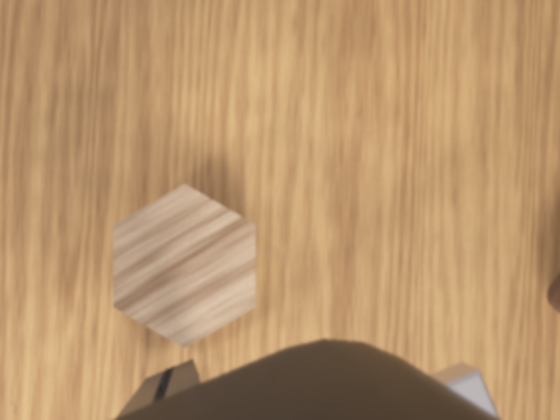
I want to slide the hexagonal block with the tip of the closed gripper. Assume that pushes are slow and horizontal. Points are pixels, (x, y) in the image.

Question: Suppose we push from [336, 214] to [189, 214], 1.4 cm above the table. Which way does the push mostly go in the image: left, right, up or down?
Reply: left

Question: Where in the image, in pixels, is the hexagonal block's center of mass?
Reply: [186, 264]

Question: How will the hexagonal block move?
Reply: It slides, and turns counterclockwise by about 35° (seen from above).
